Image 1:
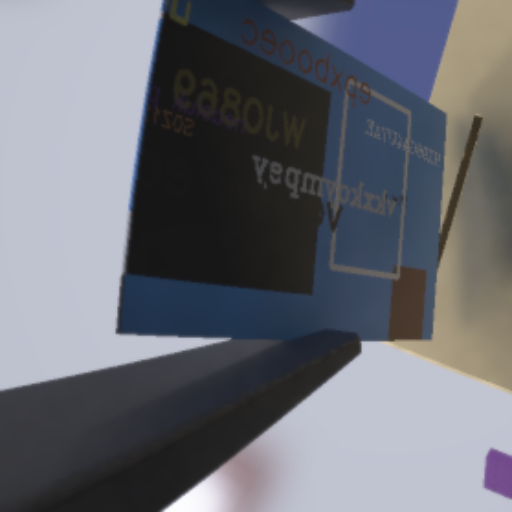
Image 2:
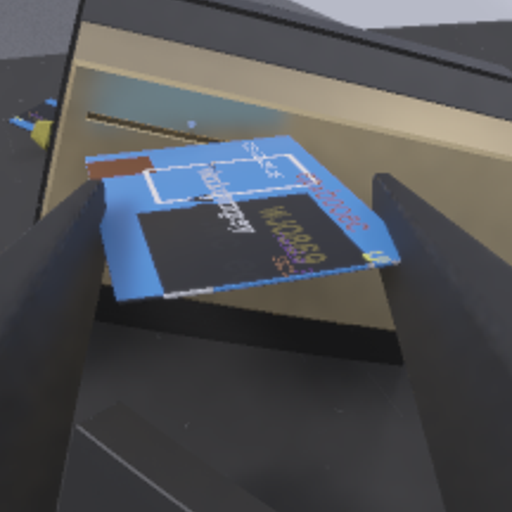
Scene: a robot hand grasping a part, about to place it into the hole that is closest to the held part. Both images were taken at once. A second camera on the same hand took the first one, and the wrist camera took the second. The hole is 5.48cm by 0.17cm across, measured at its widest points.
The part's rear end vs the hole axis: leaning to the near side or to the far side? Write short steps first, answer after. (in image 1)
If it were straight, the part would be seen about 20° from end-on
It's seen about 29° from end-on
Its rear end leans 29 - 20 = 9° to the far side, so its leading end points to the near side
=> far side

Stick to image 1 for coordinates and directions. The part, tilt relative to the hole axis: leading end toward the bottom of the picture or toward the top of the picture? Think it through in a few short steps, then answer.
Leading end at (438, 224)
50 mm back along its center line: (304, 183)
If it were straight, that would be at (336, 219)
The difference has a component of 34.2 px toward the top of the picture
At about 5.88 px/mm, that's 34.2 / 5.88 = 5.8 mm
Its rear end leans asin(5.8 / 50) = 7° that way, so its leading end points toward the bottom of the picture
=> down

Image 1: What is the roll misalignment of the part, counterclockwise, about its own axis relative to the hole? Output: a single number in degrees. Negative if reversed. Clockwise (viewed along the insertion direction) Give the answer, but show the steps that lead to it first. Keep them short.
Across its leading end, its midline runs from (431, 334) to (445, 119)
Matched to the hole, that would run from (404, 327) to (472, 121)
So it's rolled about 17° counterclockwise
=> 17
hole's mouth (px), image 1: (447, 224)
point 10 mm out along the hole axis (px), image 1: (432, 223)
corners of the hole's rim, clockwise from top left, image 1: (475, 117), (481, 119), (419, 328), (412, 326)
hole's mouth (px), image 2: (187, 137)
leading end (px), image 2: (188, 147)
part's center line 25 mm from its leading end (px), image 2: (206, 175)
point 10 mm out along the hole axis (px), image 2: (190, 152)
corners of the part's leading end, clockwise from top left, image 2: (90, 156), (283, 135), (283, 139), (90, 159)
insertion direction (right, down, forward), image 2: [-0.18, -0.38, 0.91]
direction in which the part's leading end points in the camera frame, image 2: [-0.30, -0.24, 0.92]
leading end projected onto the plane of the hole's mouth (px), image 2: (187, 137)
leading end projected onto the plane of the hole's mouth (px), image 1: (447, 225)

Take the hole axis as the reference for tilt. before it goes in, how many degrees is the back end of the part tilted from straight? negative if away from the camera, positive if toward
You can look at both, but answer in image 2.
+8°
